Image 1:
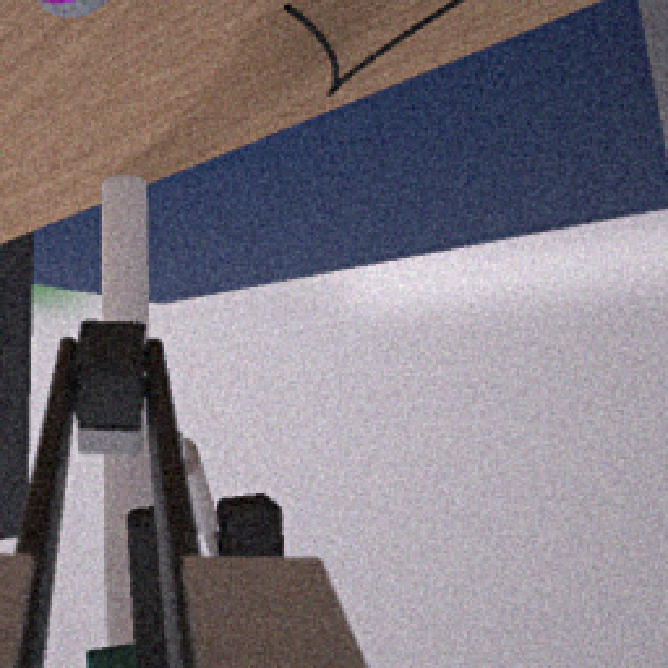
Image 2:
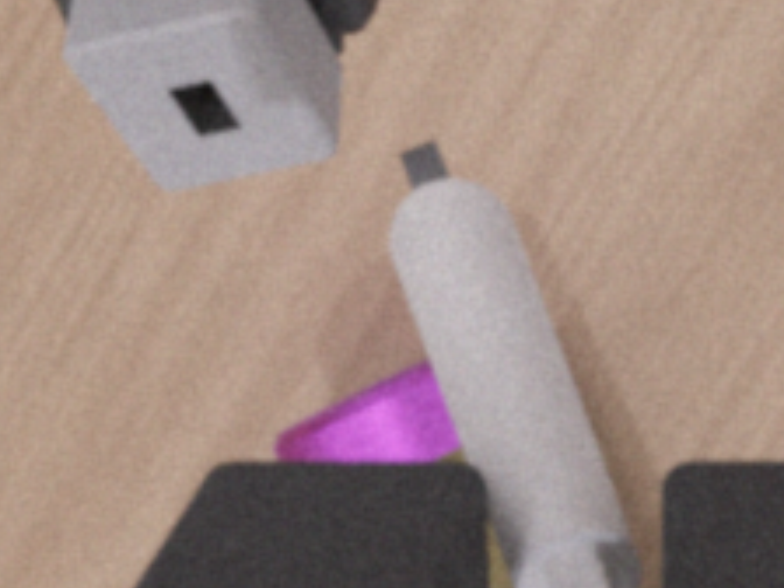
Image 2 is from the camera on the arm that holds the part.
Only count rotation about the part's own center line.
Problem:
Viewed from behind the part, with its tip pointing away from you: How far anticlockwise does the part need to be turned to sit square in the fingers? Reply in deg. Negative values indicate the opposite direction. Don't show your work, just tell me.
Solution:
-11.3

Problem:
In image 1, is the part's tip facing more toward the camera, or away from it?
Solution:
Toward

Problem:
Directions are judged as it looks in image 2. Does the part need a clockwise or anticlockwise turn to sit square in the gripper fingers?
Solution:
Clockwise
